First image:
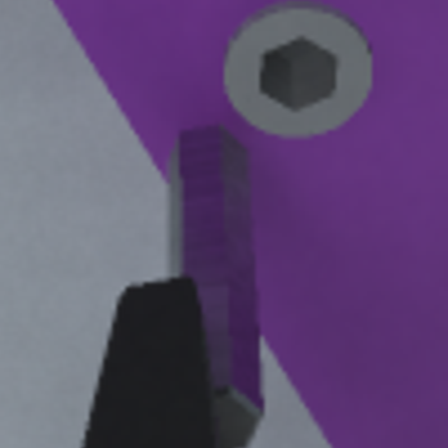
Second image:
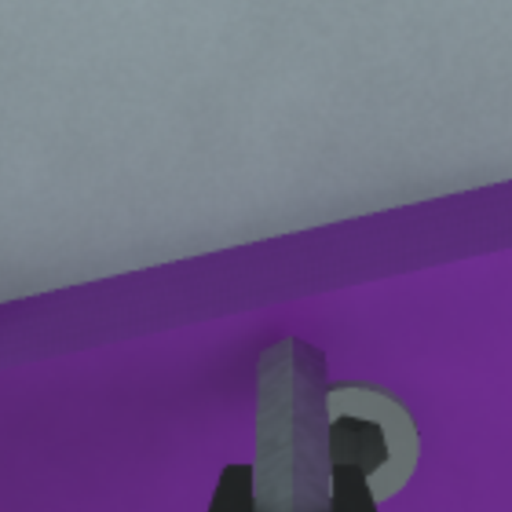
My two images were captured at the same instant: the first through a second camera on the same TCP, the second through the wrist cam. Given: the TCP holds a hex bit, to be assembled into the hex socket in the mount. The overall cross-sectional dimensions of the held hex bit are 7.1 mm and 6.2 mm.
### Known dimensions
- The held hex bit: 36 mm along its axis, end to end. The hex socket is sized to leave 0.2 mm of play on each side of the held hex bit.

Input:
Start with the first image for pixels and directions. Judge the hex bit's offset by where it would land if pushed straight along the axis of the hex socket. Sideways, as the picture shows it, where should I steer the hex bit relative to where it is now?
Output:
Further right

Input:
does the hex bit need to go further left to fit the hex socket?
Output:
no

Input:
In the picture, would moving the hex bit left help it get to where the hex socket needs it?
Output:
No

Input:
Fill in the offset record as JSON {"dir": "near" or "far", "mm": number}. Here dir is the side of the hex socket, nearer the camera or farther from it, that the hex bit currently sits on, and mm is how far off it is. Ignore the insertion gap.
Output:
{"dir": "far", "mm": 6.8}

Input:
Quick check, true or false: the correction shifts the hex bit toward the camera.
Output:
True

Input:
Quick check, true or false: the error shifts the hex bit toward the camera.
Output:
False

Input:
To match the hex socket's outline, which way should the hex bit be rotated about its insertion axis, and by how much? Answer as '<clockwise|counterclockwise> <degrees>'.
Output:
counterclockwise 15

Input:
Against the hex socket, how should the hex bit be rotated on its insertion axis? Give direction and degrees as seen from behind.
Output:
Anticlockwise 15°
